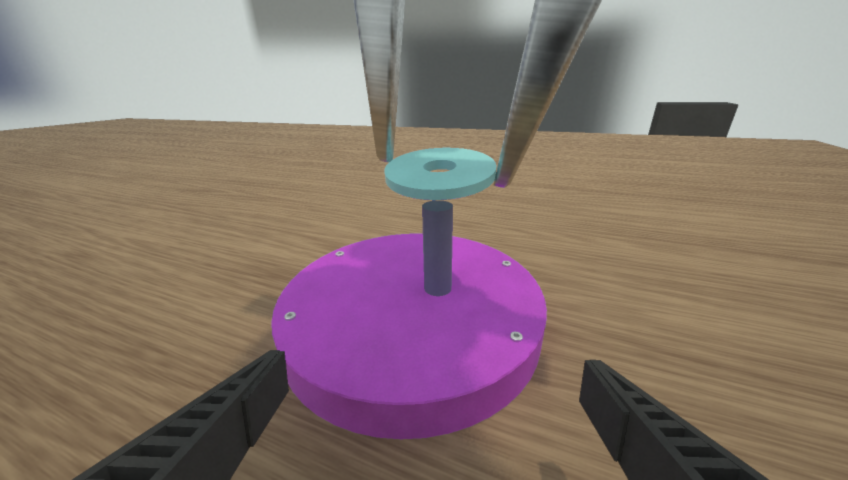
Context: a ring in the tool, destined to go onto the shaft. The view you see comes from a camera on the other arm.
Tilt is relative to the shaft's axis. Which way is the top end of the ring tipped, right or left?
It's tipped left.
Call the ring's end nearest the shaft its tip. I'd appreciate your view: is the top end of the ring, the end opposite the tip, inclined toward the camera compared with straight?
Yes
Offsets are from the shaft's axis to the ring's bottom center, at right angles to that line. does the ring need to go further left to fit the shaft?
yes
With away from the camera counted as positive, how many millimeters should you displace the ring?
-4.1 mm
